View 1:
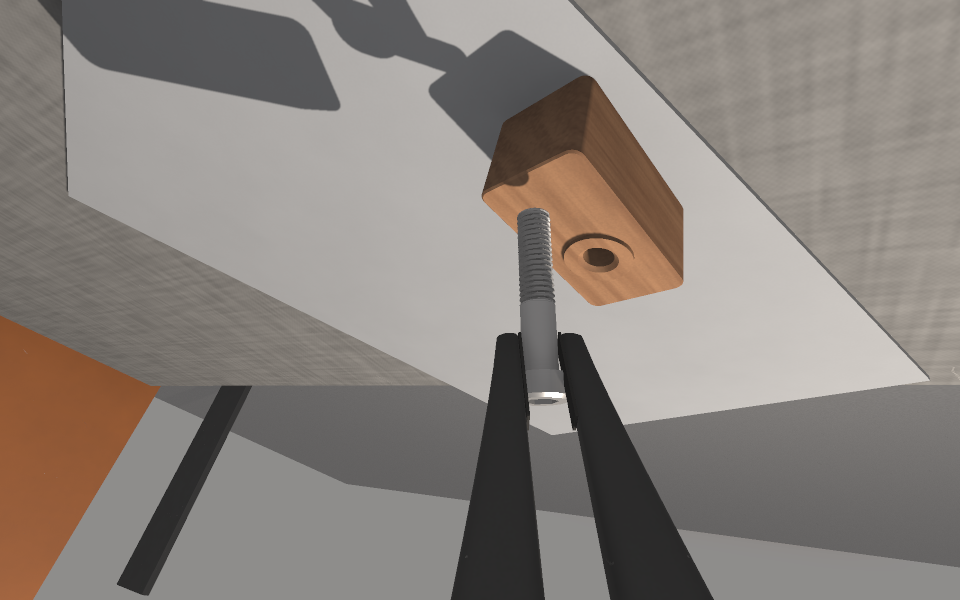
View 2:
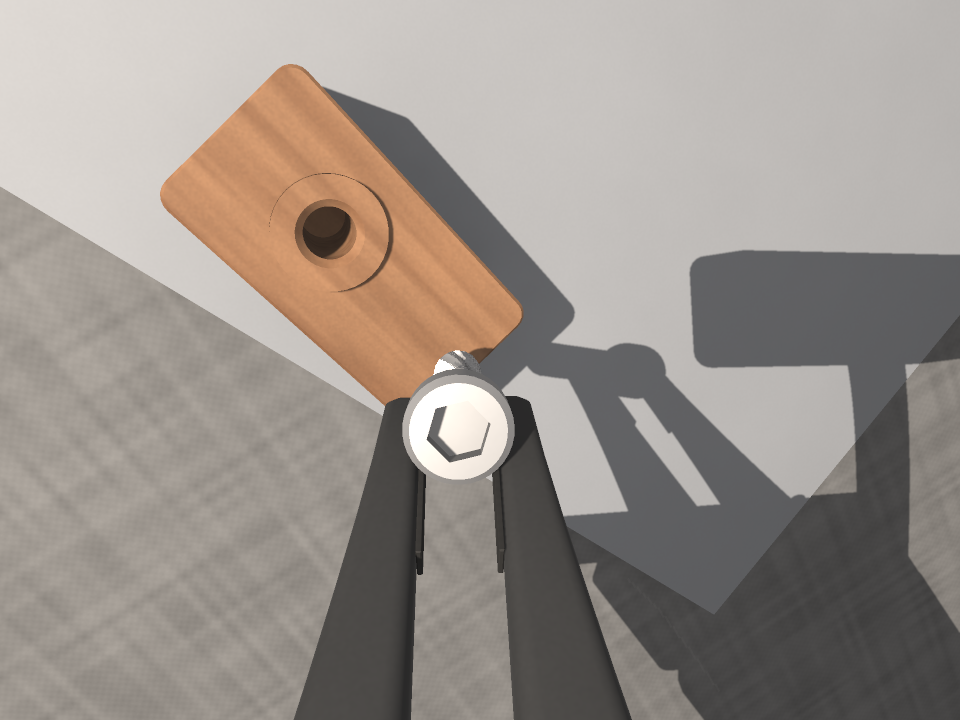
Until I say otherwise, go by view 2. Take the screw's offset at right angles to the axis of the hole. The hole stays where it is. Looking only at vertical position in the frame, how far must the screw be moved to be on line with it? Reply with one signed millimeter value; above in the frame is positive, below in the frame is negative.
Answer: +28.7 mm
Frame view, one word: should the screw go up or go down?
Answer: up
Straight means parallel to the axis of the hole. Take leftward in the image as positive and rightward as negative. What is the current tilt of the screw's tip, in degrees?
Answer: -12°
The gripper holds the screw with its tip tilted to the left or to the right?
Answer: The tip is tilted to the right.
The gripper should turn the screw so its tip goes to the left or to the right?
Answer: So the tip goes to the left.
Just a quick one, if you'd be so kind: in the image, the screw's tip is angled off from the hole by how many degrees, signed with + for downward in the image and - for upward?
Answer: +11°
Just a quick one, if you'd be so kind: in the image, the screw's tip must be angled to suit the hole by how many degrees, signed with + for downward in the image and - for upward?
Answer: -11°
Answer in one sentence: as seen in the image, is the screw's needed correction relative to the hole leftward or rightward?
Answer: Its needed correction is leftward.
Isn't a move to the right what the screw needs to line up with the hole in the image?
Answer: No
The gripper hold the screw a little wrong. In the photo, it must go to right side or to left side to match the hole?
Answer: Left side
